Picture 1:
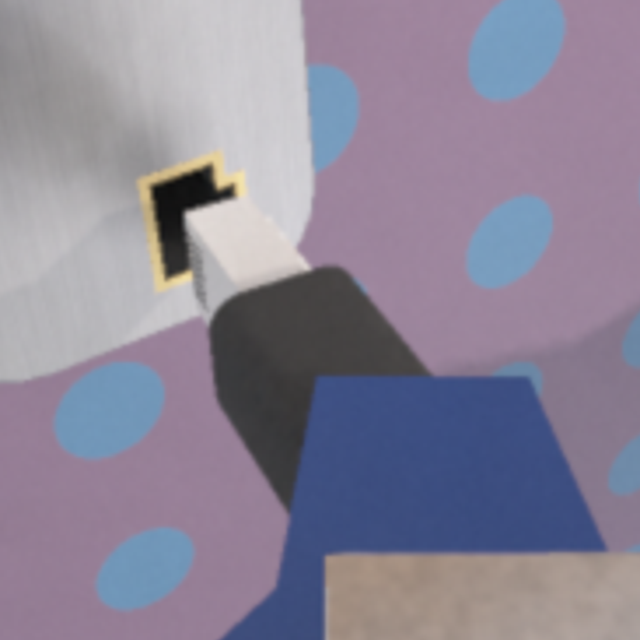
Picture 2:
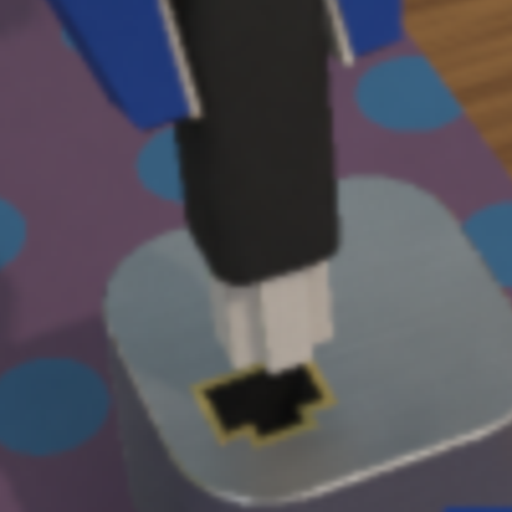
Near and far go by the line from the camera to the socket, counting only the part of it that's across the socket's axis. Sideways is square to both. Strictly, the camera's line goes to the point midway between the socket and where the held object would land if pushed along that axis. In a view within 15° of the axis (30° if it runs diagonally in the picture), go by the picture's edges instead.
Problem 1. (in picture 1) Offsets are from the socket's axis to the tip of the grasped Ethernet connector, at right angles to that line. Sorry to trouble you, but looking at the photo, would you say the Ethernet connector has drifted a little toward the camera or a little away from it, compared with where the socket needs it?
toward

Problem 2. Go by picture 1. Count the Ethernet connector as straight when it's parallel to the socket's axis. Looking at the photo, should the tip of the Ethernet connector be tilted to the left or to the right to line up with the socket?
To the left.

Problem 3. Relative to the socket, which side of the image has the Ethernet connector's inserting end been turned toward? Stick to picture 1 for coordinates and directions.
Right
